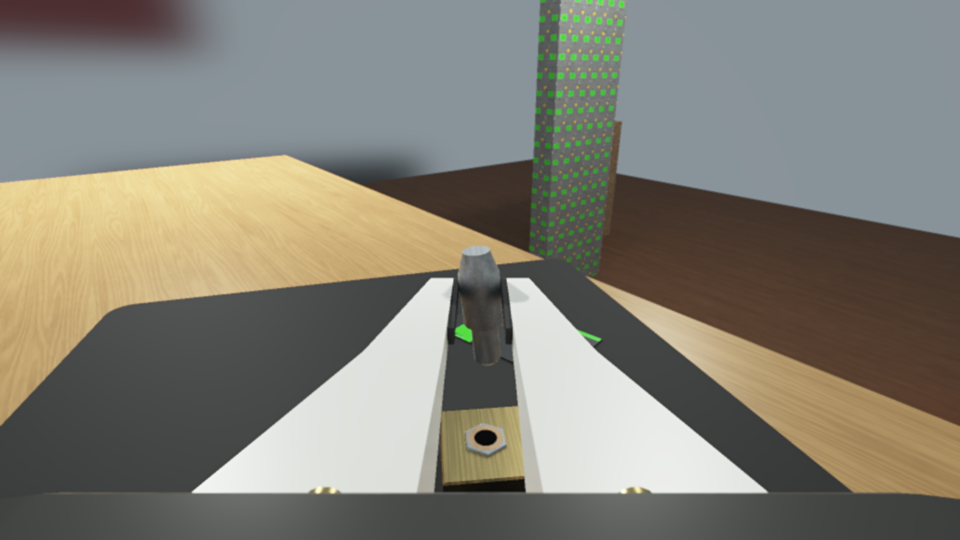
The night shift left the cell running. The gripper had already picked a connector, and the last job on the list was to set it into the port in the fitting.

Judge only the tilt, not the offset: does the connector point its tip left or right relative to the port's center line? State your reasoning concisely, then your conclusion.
Tip at [487, 360]
30 mm back along its center line: [478, 272]
If it were straight, that would be at [488, 272]
The difference has a component of 10.1 px left
At about 3.46 px/mm, that's 10.1 / 3.46 = 2.9 mm
Its top leans asin(2.9 / 30) = 6° that way, so its tip points right
So: right
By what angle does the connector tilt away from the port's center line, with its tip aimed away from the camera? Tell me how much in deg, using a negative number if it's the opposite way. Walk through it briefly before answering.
Tip at [487, 360]
30 mm back along its center line: [478, 272]
If it were straight, that would be at [488, 272]
The difference has a component of 0.1 px closer to the camera
At about 1.35 px/mm, that's 0.1 / 1.35 = 0.1 mm
Its top leans asin(0.1 / 30) = 0° that way
So: 0
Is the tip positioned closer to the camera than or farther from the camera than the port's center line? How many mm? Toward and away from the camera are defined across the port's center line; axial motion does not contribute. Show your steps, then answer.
Tip at [487, 360], port at [485, 437]
Gap along the axis ≈ 42.9 mm
Pushed straight in, it lands at [487, 464]
Its miss has a component of 26.9 px closer to the camera
Scale that way ≈ 2.04 px/mm
Offset = 26.9 / 2.04 = 13.2 mm
So: closer, 13.2 mm
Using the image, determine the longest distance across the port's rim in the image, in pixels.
23 px
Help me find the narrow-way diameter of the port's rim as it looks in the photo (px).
17 px
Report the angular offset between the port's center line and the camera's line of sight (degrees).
48°
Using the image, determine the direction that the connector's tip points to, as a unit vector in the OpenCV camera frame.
[0.10, 0.92, 0.38]
